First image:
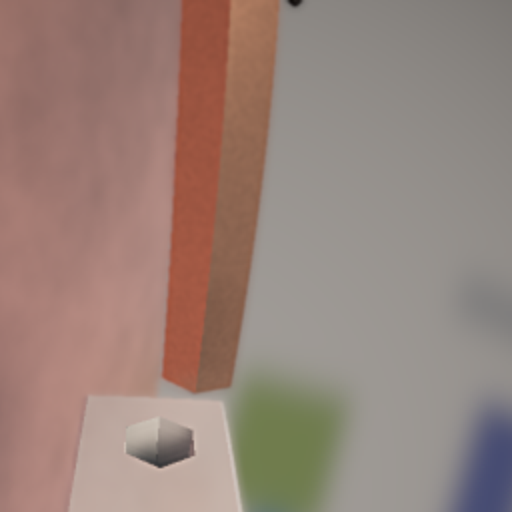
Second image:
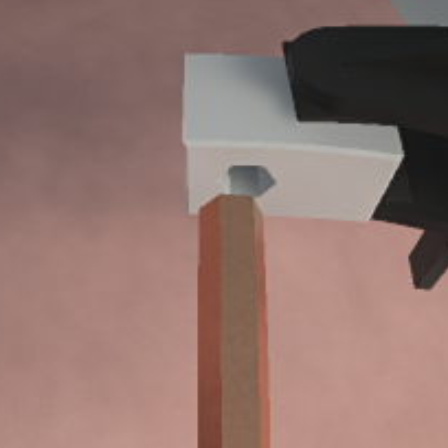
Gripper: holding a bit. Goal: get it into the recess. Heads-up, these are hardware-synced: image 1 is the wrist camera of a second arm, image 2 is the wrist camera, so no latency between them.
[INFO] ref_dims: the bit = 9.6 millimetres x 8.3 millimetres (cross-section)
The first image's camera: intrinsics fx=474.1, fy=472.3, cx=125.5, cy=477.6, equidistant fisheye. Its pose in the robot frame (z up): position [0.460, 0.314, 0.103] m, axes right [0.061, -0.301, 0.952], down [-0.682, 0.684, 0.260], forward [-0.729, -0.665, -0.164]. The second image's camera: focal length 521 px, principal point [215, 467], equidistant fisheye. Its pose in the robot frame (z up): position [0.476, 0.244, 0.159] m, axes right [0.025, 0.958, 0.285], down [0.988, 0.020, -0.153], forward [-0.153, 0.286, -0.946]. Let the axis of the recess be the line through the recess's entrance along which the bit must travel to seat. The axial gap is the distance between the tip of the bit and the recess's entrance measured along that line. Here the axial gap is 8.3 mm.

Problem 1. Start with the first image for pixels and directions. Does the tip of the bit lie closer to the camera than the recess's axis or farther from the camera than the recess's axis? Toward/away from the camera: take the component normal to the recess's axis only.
farther
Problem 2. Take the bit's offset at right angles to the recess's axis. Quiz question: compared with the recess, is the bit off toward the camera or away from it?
Away from it
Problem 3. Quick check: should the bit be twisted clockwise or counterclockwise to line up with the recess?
counterclockwise
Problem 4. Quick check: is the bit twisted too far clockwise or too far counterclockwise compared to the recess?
clockwise
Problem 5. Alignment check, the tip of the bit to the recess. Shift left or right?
left
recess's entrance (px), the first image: [159, 440]
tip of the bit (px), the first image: [197, 375]
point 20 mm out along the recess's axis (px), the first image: [170, 294]
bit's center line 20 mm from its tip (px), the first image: [215, 213]
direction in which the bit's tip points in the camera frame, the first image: [-0.01, 0.70, 0.71]
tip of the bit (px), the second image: [231, 208]
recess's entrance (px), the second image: [246, 181]
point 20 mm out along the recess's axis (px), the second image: [251, 289]
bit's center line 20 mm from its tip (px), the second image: [233, 331]
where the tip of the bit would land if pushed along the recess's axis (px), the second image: [229, 166]
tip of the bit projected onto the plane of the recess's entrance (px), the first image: [190, 427]
